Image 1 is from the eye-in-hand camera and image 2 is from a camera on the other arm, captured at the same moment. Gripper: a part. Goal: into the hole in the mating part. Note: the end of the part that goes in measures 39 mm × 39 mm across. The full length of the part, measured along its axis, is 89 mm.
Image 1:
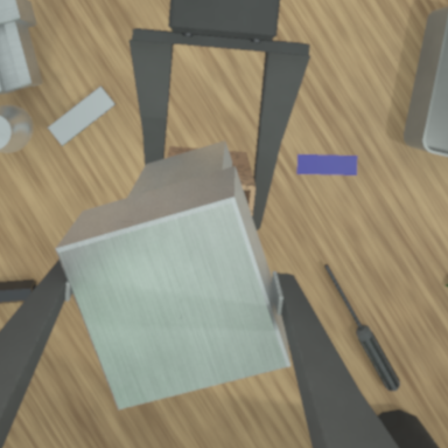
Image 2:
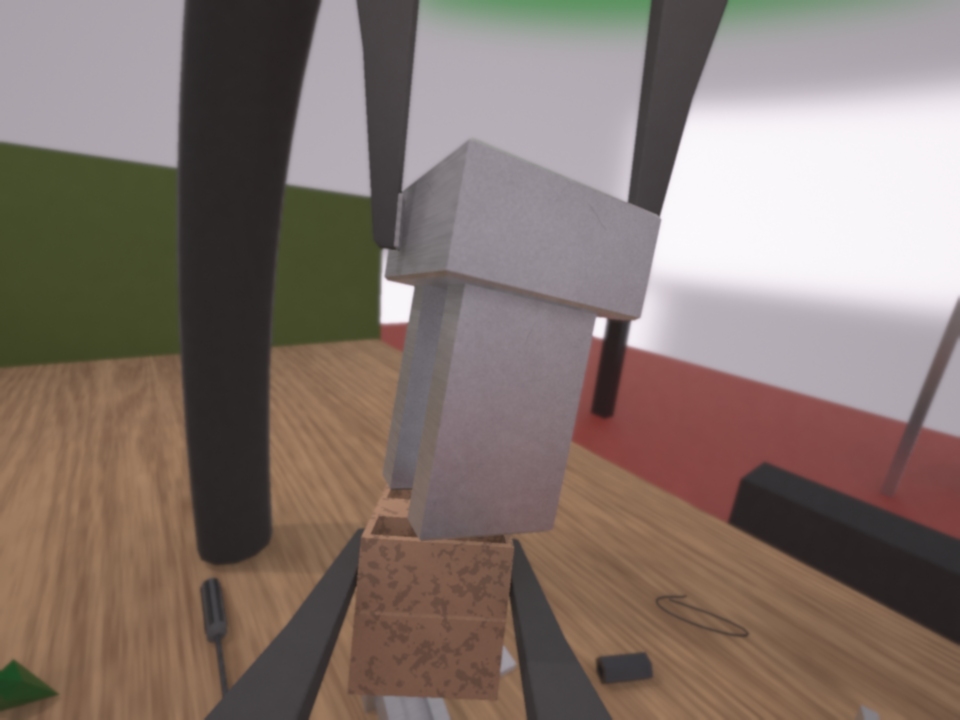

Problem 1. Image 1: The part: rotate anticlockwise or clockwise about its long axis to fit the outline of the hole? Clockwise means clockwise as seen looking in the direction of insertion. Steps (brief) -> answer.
Across its tip, its midline runs from [162, 200] to [235, 179]
Matched to the hole, that would run from [160, 185] to [237, 194]
So it's rolled about 23° anticlockwise
=> Clockwise

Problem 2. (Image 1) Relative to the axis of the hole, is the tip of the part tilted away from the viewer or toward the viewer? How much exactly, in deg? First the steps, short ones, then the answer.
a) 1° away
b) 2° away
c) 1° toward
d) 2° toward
If it were straight, the part would be seen about 24° from end-on
It's seen about 23° from end-on
Its tail end leans 24 - 23 = 1° toward the viewer, so its tip points away from the viewer
=> a

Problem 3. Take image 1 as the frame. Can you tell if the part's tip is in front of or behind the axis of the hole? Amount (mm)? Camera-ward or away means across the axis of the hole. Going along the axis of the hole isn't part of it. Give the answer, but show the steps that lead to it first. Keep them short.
Image 1: tip at [198, 189], hole at [205, 225]
Image 2: tip at [461, 504], hole at [441, 510]
Let g be the gap along the axis, d the offset away from image 1's camera, and s the offset to the right in image 1
s ≈ -3.4 mm
In image 1 it looks -16.1 mm out along the axis: 0.47 g + 0.88 d + 0.01 s = -16.1
In image 2 it looks 2.2 mm out along the axis: 0.92 g + 0.39 d - 0.03 s = 2.2
Solving: g = 13.0 mm, d = -25.2 mm
=> 25.2 mm in front

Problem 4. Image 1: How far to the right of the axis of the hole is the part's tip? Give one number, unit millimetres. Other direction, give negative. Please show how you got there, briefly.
Tip at [198, 189], hole at [205, 225]
Gap along the axis ≈ 13.2 mm
Pushed straight in, it lands at [198, 178]
Its miss has a component of 6.7 px to the left
Scale that way ≈ 2.0 px/mm
Offset = 6.7 / 2.0 = 3.4 mm
=> -3.4

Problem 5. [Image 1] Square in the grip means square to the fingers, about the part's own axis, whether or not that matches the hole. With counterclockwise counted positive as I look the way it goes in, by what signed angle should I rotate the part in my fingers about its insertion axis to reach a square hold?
-23°

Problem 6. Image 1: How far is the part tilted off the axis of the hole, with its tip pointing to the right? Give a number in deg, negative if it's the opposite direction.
4

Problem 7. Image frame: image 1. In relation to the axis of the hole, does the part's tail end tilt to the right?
No

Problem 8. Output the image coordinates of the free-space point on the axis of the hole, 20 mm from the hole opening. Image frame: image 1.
[205, 247]

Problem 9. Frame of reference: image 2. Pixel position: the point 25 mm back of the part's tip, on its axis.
[476, 422]

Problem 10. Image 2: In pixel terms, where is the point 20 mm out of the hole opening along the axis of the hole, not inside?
[447, 455]

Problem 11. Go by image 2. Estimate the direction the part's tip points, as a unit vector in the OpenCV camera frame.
[-0.18, 0.98, 0.08]

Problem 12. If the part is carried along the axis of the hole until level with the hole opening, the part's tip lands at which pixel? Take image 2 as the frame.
[456, 546]

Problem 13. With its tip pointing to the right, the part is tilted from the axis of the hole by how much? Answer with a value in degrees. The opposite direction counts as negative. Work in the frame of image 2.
-5

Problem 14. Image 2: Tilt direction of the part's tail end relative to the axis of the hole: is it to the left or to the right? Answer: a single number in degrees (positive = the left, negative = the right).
-5

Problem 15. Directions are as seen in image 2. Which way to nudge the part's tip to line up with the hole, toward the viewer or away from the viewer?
Away
